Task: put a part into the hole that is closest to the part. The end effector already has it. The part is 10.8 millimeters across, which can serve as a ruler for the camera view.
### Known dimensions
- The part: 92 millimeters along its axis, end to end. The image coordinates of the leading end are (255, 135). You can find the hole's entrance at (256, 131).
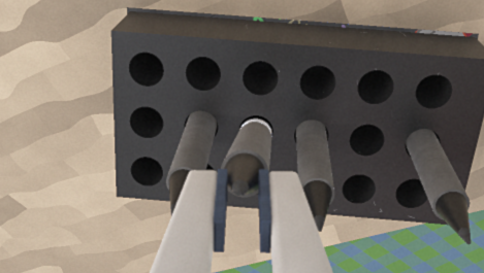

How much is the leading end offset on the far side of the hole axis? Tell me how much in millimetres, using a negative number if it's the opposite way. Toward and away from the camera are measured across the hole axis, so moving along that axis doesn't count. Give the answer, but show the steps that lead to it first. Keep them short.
Leading end at (255, 135), hole at (256, 131)
Gap along the axis ≈ 19.9 mm
Pushed straight in, it lands at (257, 113)
Its miss has a component of 18.0 px closer to the camera
Scale that way ≈ 2.59 px/mm
Offset = 18.0 / 2.59 = 6.9 mm
So: -6.9

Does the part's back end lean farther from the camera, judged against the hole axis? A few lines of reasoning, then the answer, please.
If it were straight, the part would be seen about 23° from end-on
It's seen about 7° from end-on
Its back end leans 23 - 7 = 16° closer to the camera, so its leading end points farther from the camera
So: No

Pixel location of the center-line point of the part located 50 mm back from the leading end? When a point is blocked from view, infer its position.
(248, 158)

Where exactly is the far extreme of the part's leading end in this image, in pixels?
(254, 148)

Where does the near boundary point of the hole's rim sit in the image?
(257, 115)

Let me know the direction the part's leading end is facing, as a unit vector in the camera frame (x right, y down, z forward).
[0.06, -0.19, 0.98]

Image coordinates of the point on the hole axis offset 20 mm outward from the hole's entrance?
(253, 154)

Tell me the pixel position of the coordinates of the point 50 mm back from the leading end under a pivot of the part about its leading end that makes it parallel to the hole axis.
(247, 209)
